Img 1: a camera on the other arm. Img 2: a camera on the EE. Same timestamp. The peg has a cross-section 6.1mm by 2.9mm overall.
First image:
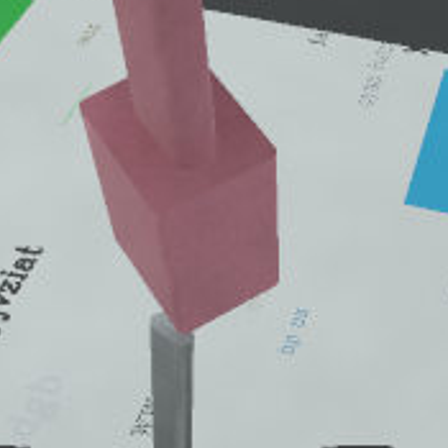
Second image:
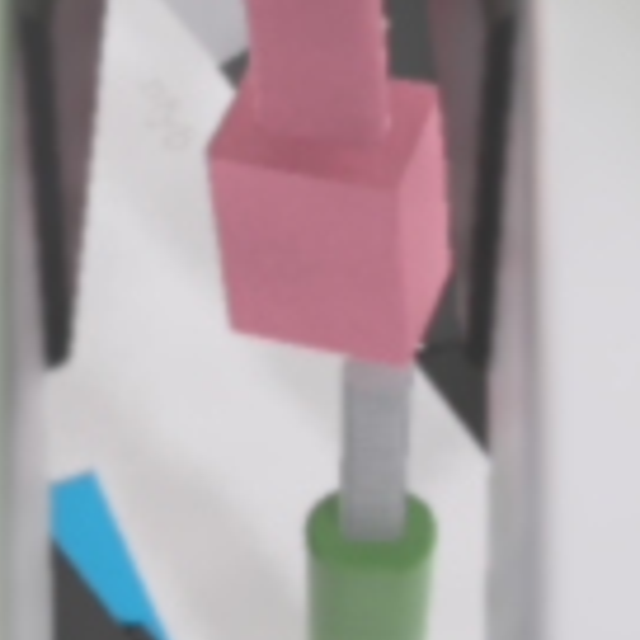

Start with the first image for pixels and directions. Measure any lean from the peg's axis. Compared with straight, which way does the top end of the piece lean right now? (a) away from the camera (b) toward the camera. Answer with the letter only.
b
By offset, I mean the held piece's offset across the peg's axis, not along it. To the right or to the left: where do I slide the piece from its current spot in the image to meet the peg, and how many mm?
To the left, 2 mm
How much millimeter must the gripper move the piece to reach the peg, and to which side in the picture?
2 mm to the left
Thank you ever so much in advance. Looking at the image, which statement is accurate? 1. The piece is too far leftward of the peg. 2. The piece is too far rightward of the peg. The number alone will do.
2
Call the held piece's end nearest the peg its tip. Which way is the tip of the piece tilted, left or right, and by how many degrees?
Right, 6 degrees
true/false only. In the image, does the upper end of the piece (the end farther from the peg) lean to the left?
true
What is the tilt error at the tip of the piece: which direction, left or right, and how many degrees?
Right, 6°
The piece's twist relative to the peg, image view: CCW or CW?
CW
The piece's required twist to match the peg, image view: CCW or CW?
CCW
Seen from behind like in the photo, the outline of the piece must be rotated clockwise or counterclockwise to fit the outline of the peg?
counterclockwise
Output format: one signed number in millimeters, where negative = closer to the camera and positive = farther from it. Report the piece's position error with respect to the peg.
-2
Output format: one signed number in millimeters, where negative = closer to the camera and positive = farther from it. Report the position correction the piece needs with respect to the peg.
2
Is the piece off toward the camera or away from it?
toward
